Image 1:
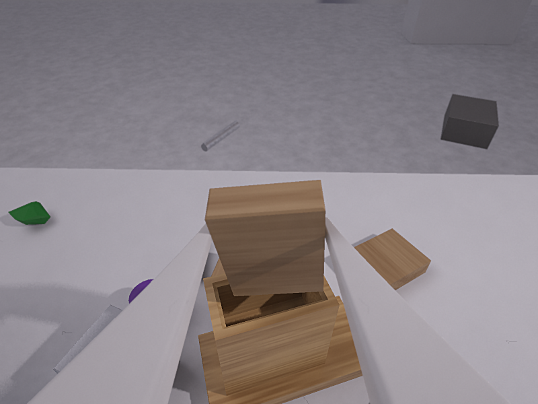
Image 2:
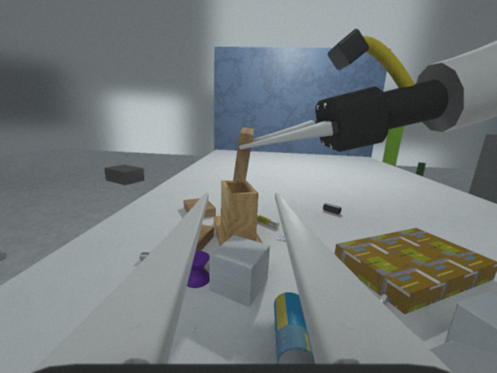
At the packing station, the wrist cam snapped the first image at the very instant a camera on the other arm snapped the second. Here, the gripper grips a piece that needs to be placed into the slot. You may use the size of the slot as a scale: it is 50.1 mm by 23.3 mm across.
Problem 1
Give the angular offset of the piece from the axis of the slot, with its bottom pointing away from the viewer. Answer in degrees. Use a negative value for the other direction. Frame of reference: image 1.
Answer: 7
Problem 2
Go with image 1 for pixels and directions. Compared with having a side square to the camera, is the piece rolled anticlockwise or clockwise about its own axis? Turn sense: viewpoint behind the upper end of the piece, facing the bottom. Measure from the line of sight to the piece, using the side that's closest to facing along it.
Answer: clockwise
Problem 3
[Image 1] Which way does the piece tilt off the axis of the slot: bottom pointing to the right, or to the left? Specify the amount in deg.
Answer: right, 6 degrees
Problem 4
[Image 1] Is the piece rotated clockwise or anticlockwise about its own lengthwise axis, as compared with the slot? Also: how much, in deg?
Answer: clockwise, 17 degrees
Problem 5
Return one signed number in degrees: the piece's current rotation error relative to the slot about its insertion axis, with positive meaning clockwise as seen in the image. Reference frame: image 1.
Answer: 17
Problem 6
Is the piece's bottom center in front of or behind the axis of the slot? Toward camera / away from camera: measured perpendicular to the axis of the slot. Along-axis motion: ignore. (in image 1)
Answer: in front
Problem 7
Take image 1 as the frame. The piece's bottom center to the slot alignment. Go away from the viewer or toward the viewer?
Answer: away
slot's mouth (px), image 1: [268, 291]
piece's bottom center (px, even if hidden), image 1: [278, 280]
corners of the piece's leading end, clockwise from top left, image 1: [237, 270], [318, 265], [321, 290], [236, 295]
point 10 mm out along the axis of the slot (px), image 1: [269, 279]
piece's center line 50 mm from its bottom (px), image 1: [266, 213]
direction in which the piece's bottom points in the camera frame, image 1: [0.10, 0.67, 0.73]
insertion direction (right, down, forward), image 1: [0.00, 0.76, 0.65]
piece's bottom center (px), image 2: [240, 176]
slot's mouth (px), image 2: [238, 186]
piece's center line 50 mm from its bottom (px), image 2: [246, 138]
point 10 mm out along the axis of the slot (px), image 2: [238, 178]
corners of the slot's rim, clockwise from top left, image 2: [226, 181], [242, 181], [252, 191], [233, 192]
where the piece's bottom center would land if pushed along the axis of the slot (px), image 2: [240, 185]
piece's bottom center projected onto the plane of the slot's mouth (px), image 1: [277, 294]
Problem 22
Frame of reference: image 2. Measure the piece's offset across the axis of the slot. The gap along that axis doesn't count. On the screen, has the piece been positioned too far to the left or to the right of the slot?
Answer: It has been positioned too far to the right.
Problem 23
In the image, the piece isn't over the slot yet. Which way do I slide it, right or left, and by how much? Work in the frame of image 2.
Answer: Left, 2.4 mm
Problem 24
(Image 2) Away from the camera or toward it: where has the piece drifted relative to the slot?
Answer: Away from it
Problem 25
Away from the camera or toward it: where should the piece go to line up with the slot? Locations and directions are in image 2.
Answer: Toward it
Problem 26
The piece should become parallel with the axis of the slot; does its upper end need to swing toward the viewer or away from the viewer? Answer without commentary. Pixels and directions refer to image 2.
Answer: away
